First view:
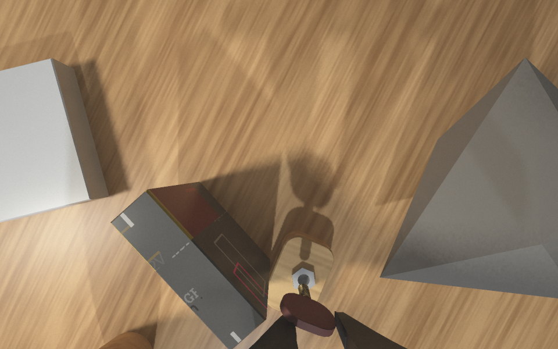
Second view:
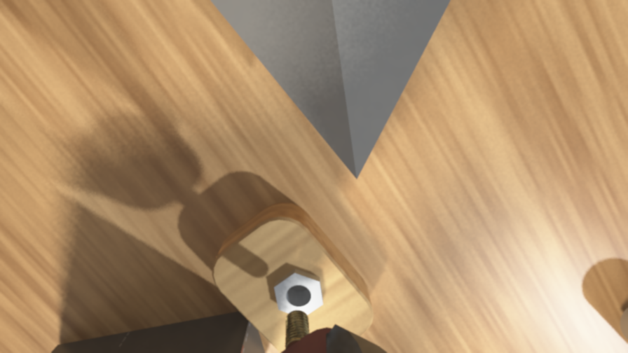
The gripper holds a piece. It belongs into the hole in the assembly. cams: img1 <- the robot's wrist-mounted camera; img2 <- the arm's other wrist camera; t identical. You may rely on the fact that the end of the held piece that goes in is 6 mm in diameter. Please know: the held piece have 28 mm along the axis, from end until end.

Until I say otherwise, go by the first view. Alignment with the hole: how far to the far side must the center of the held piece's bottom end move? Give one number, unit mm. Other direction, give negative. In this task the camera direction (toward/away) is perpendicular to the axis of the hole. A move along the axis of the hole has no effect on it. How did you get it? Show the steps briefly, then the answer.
The first view: tip at (303, 288), hole at (303, 280)
The second view: tip at (297, 318), hole at (298, 296)
Let g be the gap along the axis, d the offset away from the first view's camera, and s the offset to the right in the first view
s ≈ -1.4 mm
In the first view it looks 3.8 mm out along the axis: 0.45 g + 0.89 d + 0.01 s = 3.8
In the second view it looks 0.0 mm across the axis (right is positive): 0.98 d + 0.21 s = 0.0
Solving: g = 7.9 mm, d = 0.3 mm
=> -0.3
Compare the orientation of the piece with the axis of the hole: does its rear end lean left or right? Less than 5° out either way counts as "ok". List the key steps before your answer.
Tip at (303, 288)
20 mm back along its center line: (308, 314)
If it were straight, that would be at (308, 311)
The difference has a component of 0.8 px left
At about 2.24 px/mm, that's 0.8 / 2.24 = 0.4 mm
Its rear end leans asin(0.4 / 20) = 1° that way, so its tip points right
=> ok
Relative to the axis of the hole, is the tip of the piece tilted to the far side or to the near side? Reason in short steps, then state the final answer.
Tip at (303, 288)
20 mm back along its center line: (308, 314)
If it were straight, that would be at (308, 311)
The difference has a component of 2.7 px to the far side
At about 2.19 px/mm, that's 2.7 / 2.19 = 1.2 mm
Its rear end leans asin(1.2 / 20) = 3° that way, so its tip points to the near side
=> near side
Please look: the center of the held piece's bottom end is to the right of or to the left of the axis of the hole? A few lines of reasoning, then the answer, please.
Tip at (303, 288), hole at (303, 280)
Gap along the axis ≈ 7.9 mm
Pushed straight in, it lands at (301, 281)
Its miss has a component of 2.5 px left
Scale that way ≈ 1.76 px/mm
Offset = 2.5 / 1.76 = 1.4 mm
=> left
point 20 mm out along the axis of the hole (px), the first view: (308, 300)
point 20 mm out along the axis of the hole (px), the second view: (295, 347)
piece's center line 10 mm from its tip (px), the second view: (297, 347)
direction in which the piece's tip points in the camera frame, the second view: [-0.06, -0.32, 0.94]
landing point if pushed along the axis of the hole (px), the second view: (298, 300)
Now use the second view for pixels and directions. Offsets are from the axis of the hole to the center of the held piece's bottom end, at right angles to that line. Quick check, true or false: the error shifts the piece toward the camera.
False
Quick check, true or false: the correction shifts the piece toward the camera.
True
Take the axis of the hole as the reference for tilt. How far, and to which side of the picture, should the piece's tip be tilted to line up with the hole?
3° to the right
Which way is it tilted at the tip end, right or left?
left
